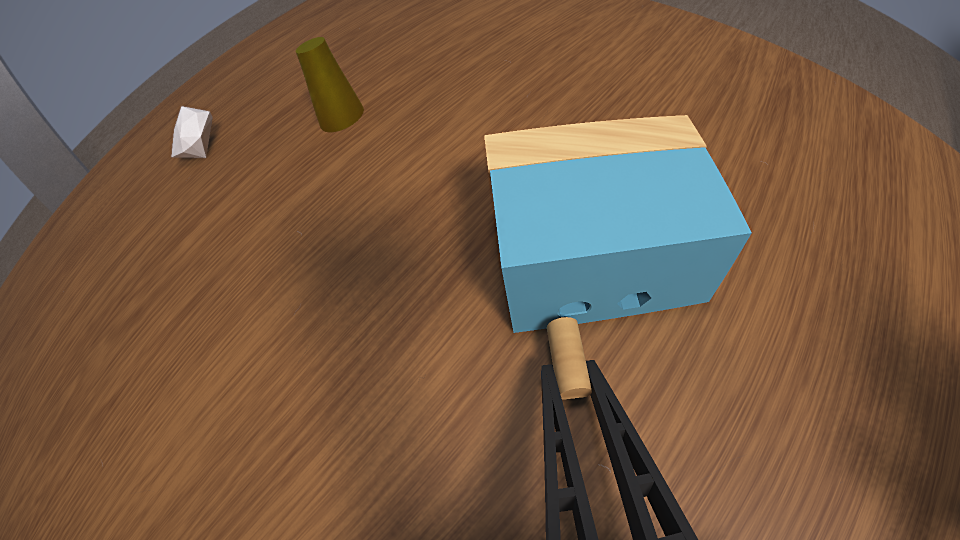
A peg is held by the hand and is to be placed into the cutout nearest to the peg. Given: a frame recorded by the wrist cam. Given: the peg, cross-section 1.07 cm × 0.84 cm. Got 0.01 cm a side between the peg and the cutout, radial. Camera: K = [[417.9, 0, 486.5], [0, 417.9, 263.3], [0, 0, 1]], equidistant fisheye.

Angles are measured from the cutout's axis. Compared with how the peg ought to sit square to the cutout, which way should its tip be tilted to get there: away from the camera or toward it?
Toward it

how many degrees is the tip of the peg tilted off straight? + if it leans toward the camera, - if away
-6°

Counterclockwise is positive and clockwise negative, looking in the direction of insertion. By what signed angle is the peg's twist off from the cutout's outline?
-6°

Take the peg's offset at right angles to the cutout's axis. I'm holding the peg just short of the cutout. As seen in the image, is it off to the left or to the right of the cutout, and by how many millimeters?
To the left, 5.1 mm

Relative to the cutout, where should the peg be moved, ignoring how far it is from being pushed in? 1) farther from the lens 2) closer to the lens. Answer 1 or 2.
2
